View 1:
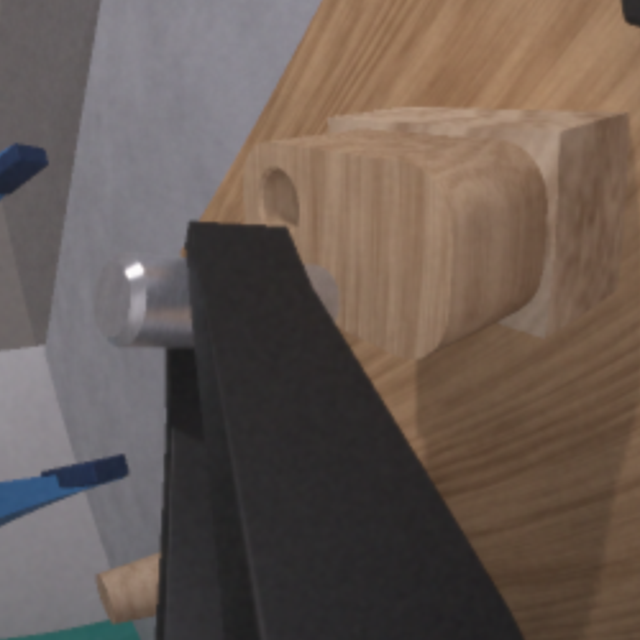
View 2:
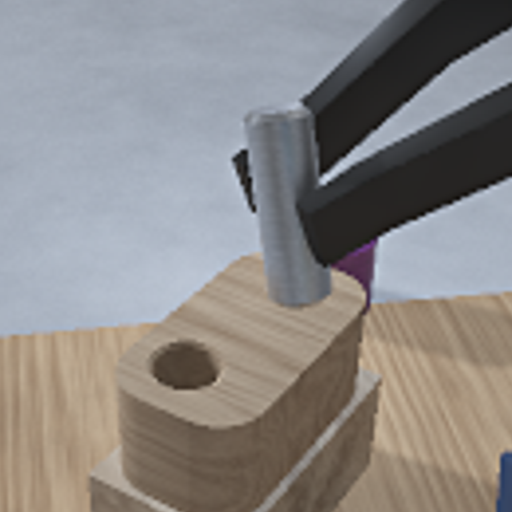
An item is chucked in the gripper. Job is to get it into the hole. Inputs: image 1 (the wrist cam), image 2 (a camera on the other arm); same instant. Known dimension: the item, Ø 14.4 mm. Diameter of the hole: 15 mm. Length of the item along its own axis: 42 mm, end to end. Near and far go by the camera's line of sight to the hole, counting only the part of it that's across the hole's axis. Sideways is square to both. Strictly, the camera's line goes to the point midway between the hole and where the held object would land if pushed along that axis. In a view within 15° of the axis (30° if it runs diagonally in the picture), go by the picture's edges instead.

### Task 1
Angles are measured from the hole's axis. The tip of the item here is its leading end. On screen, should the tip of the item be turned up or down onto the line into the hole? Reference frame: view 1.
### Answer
up
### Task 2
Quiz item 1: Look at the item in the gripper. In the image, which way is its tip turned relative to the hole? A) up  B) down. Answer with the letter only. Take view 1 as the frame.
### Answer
B
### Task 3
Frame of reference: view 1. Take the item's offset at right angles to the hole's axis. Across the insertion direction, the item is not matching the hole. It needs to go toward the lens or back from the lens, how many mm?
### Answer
Back from the lens, 18.6 mm.
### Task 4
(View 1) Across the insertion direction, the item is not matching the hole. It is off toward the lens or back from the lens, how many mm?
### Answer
Toward the lens, 18.6 mm.
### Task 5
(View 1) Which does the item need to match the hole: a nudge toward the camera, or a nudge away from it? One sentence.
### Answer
It needs a nudge away from the camera.
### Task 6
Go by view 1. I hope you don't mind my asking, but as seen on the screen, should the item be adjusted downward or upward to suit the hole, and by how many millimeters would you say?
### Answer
Upward, 21.3 mm
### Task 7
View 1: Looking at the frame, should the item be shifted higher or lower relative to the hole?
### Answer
Higher
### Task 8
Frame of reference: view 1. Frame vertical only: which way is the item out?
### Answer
Toward the bottom
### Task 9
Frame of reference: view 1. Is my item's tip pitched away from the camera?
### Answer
Yes.
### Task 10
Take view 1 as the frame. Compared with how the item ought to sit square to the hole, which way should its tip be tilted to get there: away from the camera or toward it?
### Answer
Toward it
